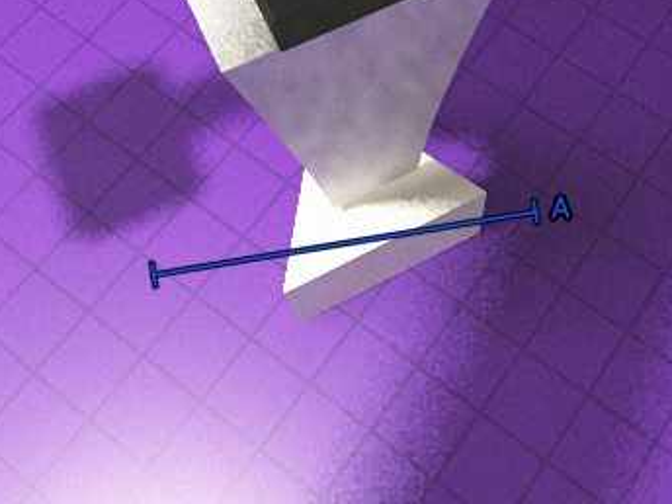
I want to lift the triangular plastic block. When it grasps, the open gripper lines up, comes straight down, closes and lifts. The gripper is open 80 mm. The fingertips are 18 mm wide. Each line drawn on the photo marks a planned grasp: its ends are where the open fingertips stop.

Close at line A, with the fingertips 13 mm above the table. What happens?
It's held firmly, and lifts cleanly.
